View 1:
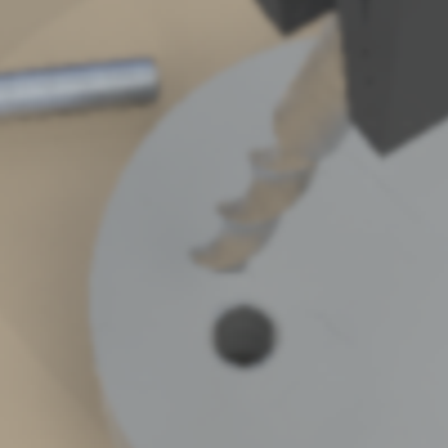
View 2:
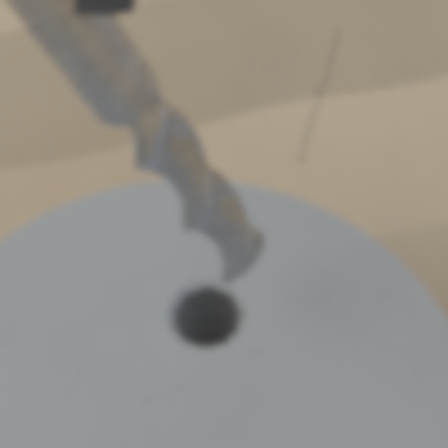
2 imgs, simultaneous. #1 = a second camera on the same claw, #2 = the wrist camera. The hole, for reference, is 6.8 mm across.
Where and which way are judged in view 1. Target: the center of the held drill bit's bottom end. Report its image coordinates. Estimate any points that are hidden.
(218, 259)
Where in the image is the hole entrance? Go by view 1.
(244, 334)
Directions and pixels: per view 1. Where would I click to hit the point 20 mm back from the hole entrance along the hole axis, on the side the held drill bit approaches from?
(248, 273)
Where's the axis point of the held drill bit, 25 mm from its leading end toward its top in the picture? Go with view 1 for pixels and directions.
(268, 184)
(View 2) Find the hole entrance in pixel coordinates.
(206, 314)
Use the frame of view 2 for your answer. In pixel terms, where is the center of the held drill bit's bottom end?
(243, 257)
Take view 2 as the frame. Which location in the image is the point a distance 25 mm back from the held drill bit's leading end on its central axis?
(176, 164)
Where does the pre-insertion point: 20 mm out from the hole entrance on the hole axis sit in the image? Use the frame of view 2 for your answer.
(182, 226)
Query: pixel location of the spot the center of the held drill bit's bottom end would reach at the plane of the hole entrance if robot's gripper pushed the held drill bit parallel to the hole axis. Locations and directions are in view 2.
(255, 309)
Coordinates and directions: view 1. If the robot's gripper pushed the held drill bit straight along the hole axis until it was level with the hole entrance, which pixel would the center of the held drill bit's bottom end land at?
(217, 296)
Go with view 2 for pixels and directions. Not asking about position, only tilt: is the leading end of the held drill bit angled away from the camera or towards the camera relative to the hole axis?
Away
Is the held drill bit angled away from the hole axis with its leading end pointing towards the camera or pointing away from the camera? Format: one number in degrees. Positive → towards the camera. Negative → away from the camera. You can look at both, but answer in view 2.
-5
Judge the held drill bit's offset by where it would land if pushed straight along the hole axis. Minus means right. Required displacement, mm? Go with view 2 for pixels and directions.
5 mm
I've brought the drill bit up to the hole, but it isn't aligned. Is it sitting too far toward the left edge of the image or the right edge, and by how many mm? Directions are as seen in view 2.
The right edge, 5 mm
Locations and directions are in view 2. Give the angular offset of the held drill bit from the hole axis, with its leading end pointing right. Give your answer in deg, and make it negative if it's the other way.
9
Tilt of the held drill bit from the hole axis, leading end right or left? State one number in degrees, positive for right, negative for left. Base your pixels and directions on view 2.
9
